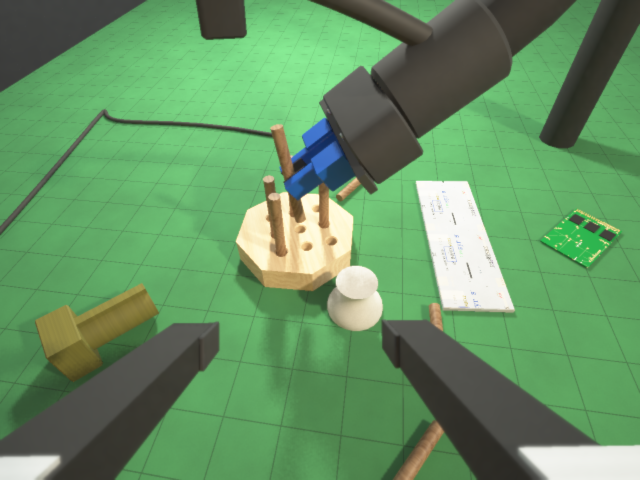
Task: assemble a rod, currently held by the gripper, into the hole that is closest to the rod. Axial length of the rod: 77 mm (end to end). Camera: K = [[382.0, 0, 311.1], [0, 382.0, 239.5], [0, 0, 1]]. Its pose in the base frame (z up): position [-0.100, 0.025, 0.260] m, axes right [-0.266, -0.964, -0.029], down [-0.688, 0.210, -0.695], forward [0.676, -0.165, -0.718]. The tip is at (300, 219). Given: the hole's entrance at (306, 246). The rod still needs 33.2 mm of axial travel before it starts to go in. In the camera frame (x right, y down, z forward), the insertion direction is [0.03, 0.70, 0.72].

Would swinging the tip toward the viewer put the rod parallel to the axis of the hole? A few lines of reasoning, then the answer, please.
If it were straight, the rod would be seen about 47° from end-on
It's seen about 56° from end-on
Its back end leans 56 - 47 = 9° away from the viewer, so its tip points toward the viewer
Final answer: no
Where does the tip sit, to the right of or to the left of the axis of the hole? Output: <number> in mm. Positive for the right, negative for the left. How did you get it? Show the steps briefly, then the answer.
Tip at (300, 219), hole at (306, 246)
Gap along the axis ≈ 33.2 mm
Pushed straight in, it lands at (302, 248)
Its miss has a component of 4.2 px to the left
Scale that way ≈ 1.17 px/mm
Offset = 4.2 / 1.17 = 3.6 mm
Final answer: -3.6
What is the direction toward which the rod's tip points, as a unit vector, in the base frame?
[-0.17, -0.12, -0.98]
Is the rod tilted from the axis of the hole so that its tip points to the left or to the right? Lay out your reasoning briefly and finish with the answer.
Tip at (300, 219)
50 mm back along its center line: (285, 163)
If it were straight, that would be at (297, 166)
The difference has a component of 11.1 px to the left
At about 1.43 px/mm, that's 11.1 / 1.43 = 7.8 mm
Its back end leans asin(7.8 / 50) = 9° that way, so its tip points to the right
Final answer: right
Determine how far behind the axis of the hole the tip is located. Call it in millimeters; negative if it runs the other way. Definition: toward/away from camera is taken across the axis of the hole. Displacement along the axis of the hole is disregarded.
-2.5
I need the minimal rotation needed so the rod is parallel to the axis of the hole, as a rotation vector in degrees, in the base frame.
[7, -10, 0]
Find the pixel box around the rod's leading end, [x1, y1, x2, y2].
[295, 216, 305, 223]
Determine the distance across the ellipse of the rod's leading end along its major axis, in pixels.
11 px
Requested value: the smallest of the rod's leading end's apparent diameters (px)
6 px
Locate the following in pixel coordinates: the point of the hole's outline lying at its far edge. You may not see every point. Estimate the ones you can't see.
(306, 242)
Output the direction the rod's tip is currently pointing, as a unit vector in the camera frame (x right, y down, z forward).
[0.19, 0.77, 0.61]
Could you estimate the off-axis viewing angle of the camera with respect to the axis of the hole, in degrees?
43°
